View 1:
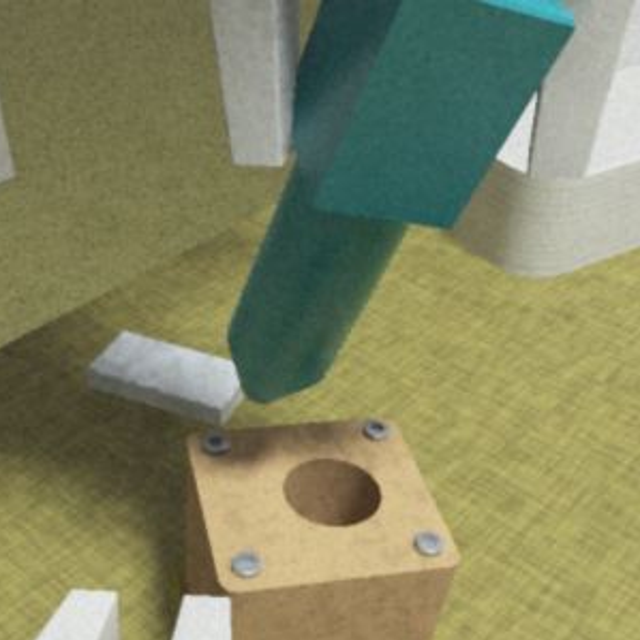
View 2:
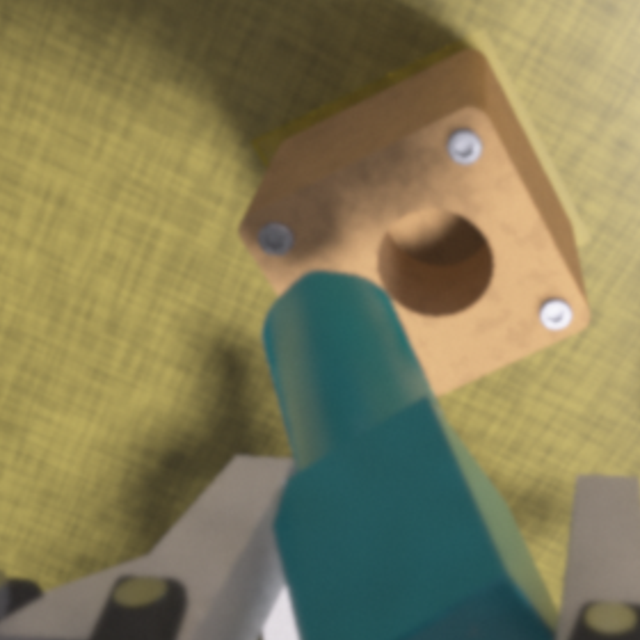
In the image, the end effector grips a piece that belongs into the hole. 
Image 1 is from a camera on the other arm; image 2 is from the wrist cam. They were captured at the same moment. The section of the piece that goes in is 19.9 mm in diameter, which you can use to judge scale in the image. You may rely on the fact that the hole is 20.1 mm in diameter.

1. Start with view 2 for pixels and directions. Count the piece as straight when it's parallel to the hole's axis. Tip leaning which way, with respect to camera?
Toward the camera.

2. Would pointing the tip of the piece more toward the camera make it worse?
Yes

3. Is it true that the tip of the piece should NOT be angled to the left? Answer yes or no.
yes

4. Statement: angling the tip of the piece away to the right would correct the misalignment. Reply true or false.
true

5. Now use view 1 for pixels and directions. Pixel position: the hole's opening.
[332, 491]

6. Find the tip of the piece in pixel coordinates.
[259, 388]

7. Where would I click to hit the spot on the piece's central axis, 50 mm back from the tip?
[363, 171]

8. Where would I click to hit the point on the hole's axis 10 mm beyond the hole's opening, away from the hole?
[338, 454]

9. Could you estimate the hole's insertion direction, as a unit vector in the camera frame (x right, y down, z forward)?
[-0.07, 0.70, 0.71]

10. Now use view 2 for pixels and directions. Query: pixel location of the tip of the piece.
[316, 290]

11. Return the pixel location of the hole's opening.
[435, 264]

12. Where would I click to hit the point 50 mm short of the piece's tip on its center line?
[390, 494]

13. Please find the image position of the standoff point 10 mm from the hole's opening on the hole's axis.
[433, 288]

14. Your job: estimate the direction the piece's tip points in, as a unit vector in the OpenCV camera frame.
[-0.36, -0.55, 0.75]

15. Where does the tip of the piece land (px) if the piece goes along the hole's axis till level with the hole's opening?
[330, 245]

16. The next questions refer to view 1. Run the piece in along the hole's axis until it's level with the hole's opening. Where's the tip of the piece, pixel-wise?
[253, 461]
